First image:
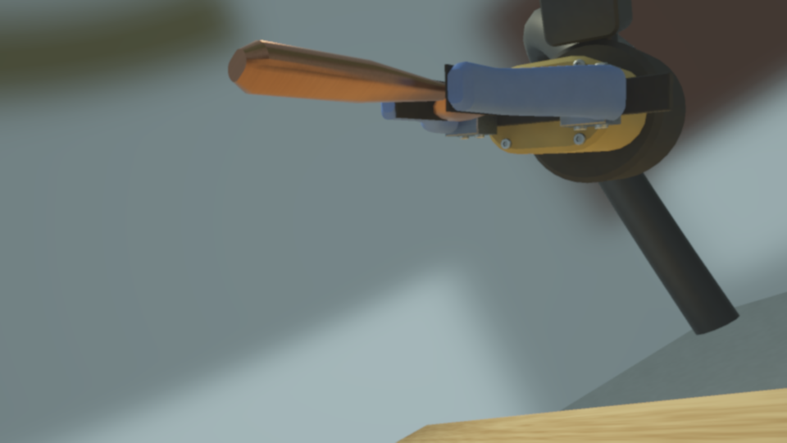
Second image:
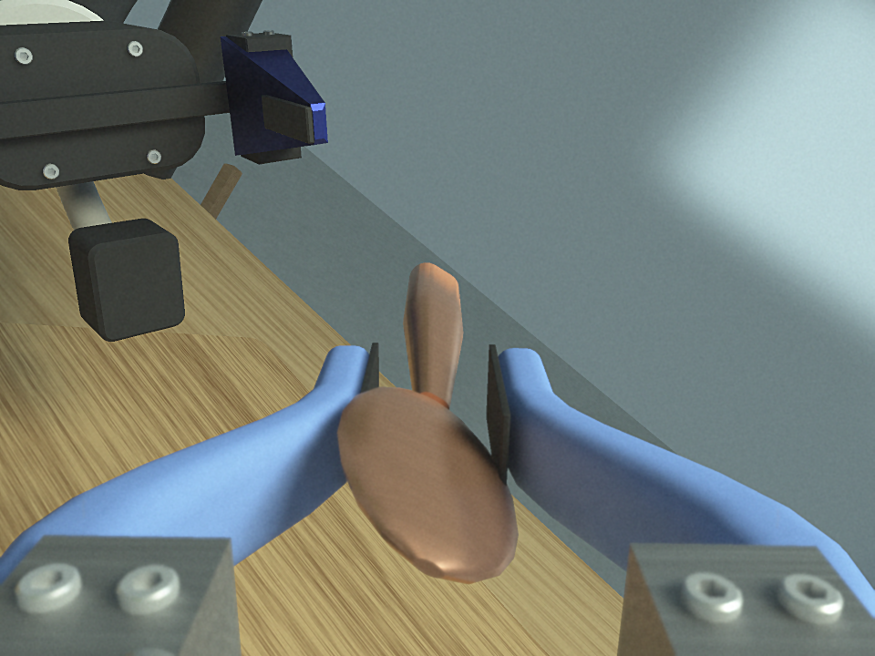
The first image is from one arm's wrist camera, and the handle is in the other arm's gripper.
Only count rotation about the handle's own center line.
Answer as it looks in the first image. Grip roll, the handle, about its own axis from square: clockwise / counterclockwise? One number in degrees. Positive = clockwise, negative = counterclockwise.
-32
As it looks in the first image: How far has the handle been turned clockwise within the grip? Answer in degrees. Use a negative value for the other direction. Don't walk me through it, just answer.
-32
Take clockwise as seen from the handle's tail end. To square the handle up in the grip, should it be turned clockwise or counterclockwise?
Counterclockwise
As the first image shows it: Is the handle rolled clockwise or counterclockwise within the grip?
Counterclockwise
